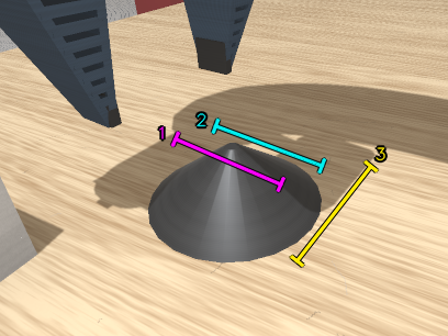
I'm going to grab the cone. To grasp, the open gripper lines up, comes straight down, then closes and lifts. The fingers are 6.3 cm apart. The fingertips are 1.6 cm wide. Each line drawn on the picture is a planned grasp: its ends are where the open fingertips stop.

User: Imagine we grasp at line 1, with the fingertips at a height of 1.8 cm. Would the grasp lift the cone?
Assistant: No
